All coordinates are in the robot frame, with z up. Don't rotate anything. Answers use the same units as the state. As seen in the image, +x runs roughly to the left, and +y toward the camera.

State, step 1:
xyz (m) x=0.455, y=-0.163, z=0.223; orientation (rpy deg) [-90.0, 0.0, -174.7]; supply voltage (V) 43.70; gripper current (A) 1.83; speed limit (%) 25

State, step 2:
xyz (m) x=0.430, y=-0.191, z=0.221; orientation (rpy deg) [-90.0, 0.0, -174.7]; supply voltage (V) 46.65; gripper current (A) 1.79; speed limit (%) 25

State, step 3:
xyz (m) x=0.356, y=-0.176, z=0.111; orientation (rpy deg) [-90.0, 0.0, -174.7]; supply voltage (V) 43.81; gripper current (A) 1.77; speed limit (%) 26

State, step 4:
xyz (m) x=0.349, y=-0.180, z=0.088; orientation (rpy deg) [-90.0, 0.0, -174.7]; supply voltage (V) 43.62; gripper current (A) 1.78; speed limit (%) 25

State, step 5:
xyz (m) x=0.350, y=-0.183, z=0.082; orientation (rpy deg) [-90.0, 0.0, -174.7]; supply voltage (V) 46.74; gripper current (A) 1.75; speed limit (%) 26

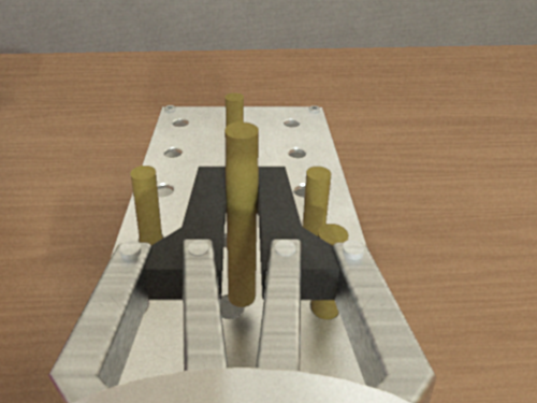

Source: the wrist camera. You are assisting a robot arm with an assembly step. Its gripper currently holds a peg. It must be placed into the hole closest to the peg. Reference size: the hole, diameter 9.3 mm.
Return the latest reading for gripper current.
1.75 A
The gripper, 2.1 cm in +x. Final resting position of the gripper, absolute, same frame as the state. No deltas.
x=0.371, y=-0.183, z=0.082
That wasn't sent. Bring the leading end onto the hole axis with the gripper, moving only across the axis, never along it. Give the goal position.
x=0.354, y=-0.184, z=0.082
